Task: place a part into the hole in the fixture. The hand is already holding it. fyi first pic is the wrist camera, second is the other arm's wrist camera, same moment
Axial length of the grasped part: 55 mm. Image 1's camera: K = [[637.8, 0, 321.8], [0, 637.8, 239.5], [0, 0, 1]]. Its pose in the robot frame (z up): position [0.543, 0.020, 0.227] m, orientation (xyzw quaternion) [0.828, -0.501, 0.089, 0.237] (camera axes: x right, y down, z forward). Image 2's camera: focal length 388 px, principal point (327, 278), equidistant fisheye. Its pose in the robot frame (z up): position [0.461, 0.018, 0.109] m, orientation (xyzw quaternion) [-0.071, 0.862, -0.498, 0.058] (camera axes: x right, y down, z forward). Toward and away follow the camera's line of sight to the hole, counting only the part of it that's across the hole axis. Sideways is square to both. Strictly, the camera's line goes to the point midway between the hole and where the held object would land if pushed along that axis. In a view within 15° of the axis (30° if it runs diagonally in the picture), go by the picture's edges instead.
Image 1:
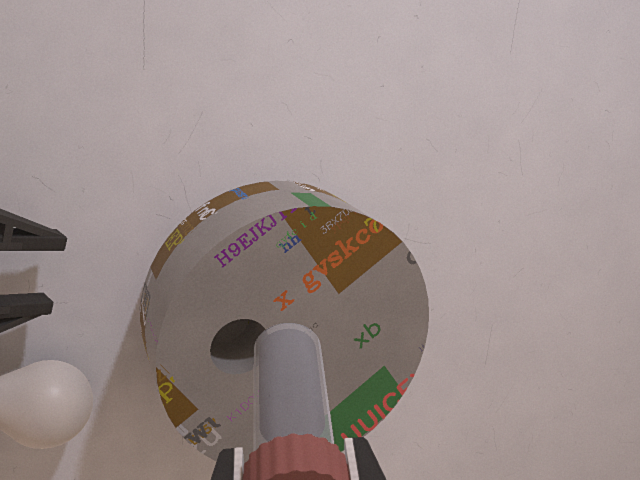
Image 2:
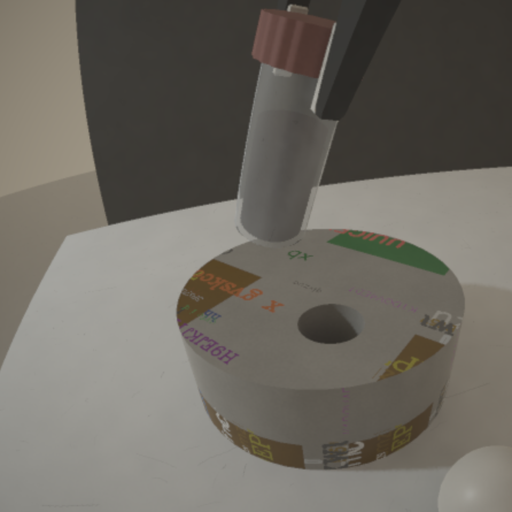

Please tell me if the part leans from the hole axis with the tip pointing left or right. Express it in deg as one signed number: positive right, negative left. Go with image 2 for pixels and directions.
-15
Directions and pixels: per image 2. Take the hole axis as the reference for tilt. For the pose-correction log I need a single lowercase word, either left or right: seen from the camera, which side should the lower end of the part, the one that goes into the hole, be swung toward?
right
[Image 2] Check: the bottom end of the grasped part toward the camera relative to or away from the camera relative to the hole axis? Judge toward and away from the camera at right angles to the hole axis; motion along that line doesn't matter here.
away
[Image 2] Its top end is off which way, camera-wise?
Toward the camera.
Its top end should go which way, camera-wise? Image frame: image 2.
Away from the camera.
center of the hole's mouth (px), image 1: (240, 346)
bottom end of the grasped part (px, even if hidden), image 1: (287, 347)
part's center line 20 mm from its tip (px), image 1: (290, 396)
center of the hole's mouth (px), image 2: (331, 322)
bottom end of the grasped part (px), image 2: (269, 227)
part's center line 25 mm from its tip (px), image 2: (288, 142)
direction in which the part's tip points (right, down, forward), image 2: [-0.25, 0.72, 0.65]
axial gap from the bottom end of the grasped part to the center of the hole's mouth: 31.9 mm
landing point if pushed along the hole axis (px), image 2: (280, 323)
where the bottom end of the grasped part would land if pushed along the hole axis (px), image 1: (255, 304)
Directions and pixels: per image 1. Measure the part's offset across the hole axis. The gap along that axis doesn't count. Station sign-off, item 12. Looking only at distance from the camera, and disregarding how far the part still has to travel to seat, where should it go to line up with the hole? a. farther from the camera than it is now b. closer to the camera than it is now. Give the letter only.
a
